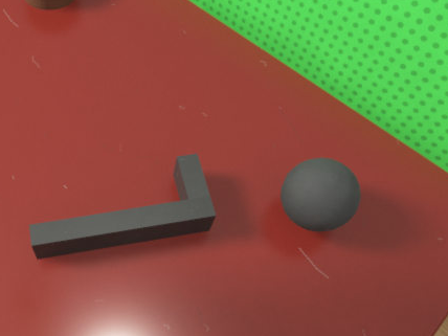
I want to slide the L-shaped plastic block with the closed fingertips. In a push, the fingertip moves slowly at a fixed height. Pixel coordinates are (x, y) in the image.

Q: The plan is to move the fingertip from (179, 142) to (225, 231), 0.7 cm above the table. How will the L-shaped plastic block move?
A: It slides, and turns clockwise by about 40° (seen from above).
